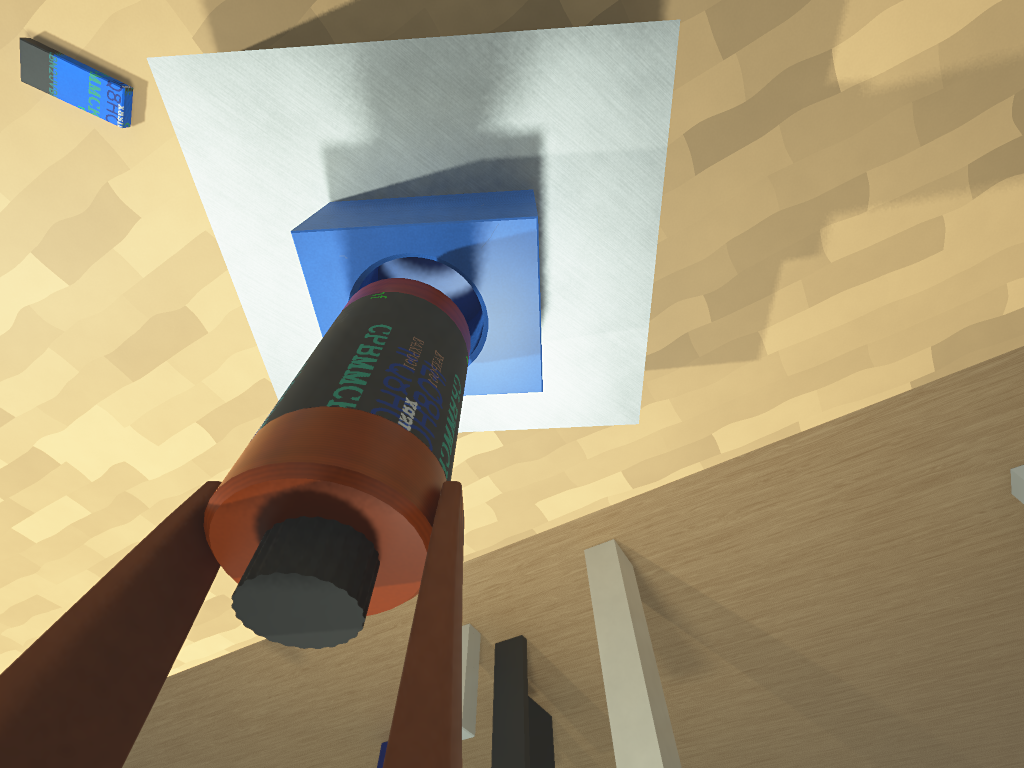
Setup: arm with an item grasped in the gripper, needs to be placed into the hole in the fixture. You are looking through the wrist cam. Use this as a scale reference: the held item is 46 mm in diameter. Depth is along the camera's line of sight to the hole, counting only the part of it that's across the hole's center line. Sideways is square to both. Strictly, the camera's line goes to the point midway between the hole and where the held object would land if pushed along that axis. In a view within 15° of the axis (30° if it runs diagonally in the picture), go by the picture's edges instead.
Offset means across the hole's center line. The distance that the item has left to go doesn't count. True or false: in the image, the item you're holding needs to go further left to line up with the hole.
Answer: False
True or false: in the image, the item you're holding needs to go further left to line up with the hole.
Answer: False
